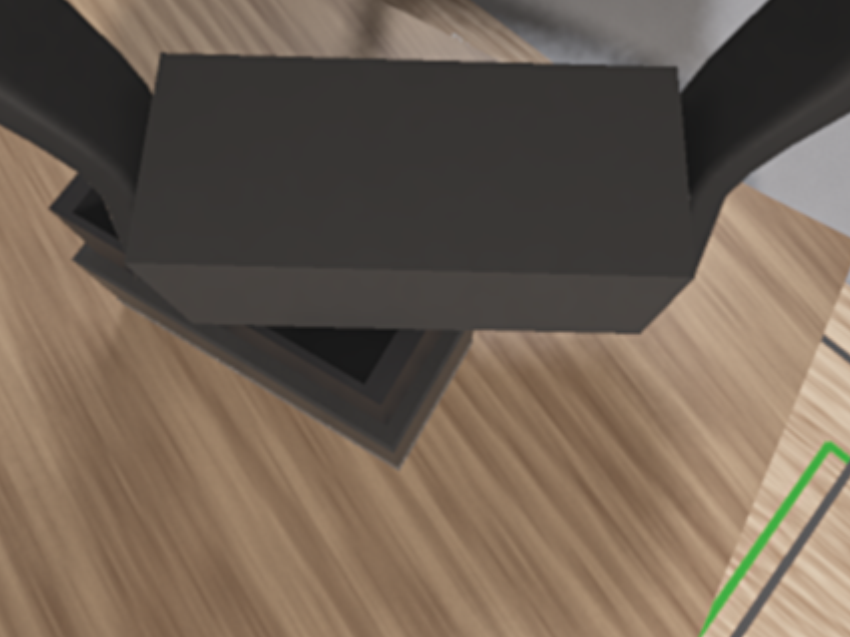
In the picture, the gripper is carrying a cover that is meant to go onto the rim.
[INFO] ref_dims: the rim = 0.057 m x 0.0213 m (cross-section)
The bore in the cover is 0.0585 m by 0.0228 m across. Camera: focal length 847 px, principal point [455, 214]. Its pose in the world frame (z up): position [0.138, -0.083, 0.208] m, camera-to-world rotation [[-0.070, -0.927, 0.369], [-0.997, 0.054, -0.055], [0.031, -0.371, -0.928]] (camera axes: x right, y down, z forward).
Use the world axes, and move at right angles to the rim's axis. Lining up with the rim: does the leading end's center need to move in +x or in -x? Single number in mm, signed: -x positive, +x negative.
-1.4
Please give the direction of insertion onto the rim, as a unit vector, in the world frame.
[0.00, 0.00, -1.00]
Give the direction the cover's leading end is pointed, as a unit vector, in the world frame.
[0.01, -0.02, -1.00]
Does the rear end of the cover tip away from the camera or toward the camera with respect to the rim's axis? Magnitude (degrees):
0°
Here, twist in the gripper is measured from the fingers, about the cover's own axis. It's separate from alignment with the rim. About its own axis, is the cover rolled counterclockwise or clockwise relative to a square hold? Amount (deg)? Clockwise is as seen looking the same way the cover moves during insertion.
Clockwise, 2°
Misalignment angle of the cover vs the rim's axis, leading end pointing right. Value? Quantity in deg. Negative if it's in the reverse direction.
1
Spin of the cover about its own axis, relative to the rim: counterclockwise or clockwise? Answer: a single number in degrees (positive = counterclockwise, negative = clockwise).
29
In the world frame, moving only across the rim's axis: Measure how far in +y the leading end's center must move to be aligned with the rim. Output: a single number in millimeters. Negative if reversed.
24.5
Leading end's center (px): [420, 239]
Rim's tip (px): [251, 242]
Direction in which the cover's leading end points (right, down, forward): [-0.02, 0.36, 0.93]
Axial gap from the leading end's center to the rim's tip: 0.8 mm
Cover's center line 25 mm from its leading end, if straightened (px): [419, 166]
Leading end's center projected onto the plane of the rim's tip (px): [420, 241]
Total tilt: 1°
